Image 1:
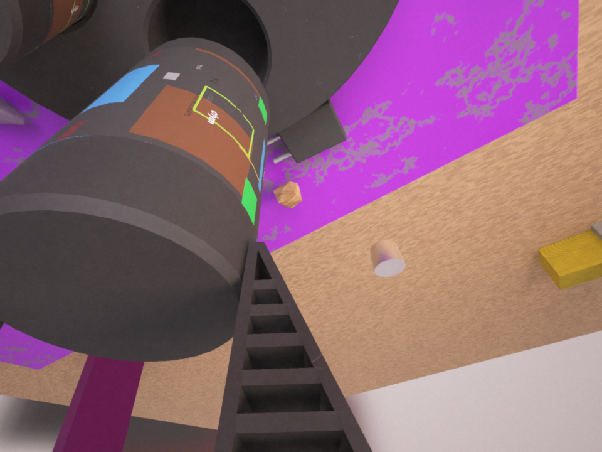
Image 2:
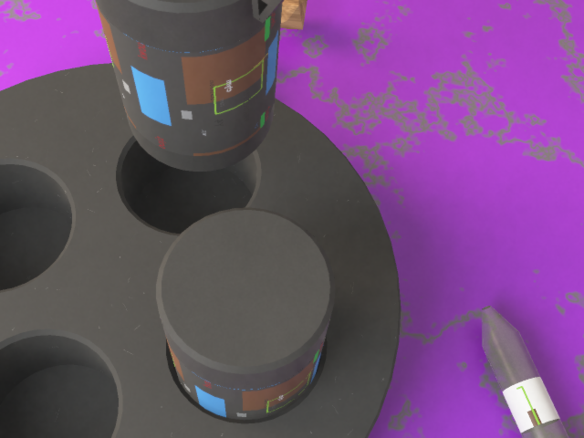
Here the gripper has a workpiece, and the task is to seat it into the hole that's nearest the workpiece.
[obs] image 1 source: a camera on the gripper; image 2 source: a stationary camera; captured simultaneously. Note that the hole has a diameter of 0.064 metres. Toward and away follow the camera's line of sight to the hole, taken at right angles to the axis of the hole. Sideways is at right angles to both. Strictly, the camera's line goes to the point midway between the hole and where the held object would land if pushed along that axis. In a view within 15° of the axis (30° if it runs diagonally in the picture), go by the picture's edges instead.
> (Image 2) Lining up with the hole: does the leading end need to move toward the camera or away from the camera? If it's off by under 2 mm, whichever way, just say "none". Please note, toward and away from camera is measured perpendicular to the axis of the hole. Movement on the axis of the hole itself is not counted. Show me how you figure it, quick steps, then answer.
Image 2: leading end at [201, 108], hole at [189, 171]
Image 1: leading end at [205, 109], hole at [209, 56]
Let g be the gap along the axis, d the offset away from image 2's camera, and s the offset to the right in image 2
s ≈ 8.6 mm
In image 2 it looks 26.3 mm out along the axis: 0.51 g + 0.86 d - 0.02 s = 26.3
In image 1 it looks 5.3 mm across the axis (right is positive): 0.97 d - 0.24 s = 5.3
Solving: g = 39.1 mm, d = 7.6 mm
Answer: Toward

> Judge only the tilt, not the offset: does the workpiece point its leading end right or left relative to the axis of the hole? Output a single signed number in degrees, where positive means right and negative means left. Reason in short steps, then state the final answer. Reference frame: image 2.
Leading end at [201, 108]
50 mm back along its center line: [194, 39]
If it were straight, that would be at [193, 29]
The difference has a component of 0.0 px right
At about 2.7 px/mm, that's 0.0 / 2.7 = 0.0 mm
Its rear end leans asin(0.0 / 50) = 0° that way
Answer: 0

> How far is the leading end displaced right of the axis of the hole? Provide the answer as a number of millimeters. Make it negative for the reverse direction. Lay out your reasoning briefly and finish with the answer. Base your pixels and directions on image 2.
Leading end at [201, 108], hole at [189, 171]
Gap along the axis ≈ 38.7 mm
Pushed straight in, it lands at [205, 155]
Its miss has a component of 18.3 px right
Scale that way ≈ 2.13 px/mm
Offset = 18.3 / 2.13 = 8.6 mm
Answer: 8.6

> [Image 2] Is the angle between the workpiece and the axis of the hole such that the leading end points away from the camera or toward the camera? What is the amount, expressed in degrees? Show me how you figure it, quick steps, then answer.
If it were straight, the workpiece would be seen about 35° from end-on
It's seen about 30° from end-on
Its rear end leans 35 - 30 = 5° toward the camera, so its leading end points away from the camera
Answer: Away, 5 deg
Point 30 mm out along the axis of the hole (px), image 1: [202, 78]
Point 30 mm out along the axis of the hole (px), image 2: [184, 135]
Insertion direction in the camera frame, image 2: [-0.05, 0.46, 0.89]
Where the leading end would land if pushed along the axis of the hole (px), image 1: [213, 78]

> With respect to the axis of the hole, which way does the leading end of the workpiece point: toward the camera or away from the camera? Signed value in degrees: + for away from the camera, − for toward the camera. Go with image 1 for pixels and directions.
1
